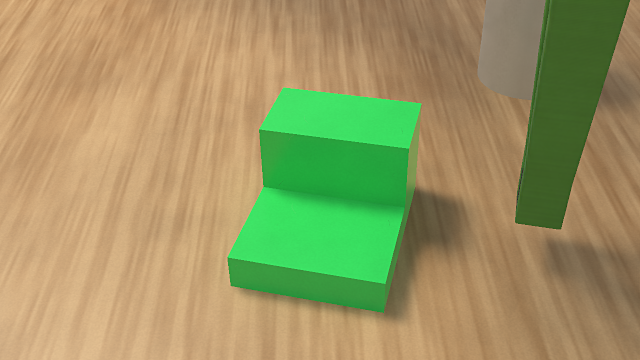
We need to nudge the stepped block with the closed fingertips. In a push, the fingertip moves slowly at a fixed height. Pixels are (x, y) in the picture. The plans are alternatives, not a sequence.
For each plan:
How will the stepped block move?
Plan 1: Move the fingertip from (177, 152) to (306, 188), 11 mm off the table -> It slides along with almost no turn.
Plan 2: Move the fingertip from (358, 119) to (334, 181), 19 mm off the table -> It slides along with almost no turn.
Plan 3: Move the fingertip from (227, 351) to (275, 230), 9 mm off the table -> It slides, and turns clockwise by about 10° (seen from above).
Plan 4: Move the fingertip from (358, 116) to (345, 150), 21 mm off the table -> It slides along with almost no turn.
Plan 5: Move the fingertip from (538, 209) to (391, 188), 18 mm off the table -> It slides along with almost no turn.
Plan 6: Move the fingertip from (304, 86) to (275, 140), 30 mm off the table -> It slides, and turns counterclockwise by about 30° (seen from above).
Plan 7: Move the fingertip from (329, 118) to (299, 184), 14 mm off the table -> It slides, and turns counterclockwise by about 25° (seen from above).
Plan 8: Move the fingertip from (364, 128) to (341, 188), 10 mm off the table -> It slides along with almost no turn.
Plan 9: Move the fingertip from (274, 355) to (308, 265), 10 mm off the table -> It slides along with almost no turn.
